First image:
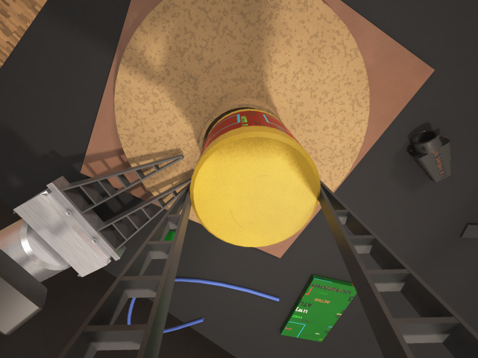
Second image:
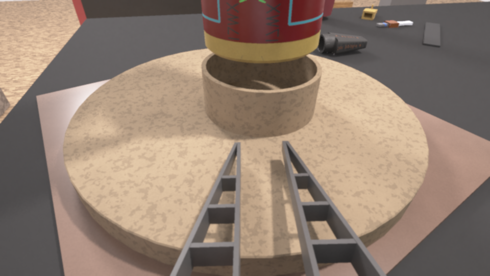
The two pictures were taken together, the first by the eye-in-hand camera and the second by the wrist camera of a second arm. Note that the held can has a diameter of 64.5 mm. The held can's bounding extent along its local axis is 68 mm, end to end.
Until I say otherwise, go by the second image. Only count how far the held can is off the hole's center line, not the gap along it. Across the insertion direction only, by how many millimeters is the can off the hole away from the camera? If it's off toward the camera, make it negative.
+3.1 mm
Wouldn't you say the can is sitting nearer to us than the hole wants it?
No
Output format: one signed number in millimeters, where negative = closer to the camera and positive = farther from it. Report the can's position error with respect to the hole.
3.1
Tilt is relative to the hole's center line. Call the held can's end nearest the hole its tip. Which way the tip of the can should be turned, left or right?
It should be turned to the left.
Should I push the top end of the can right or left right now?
Right
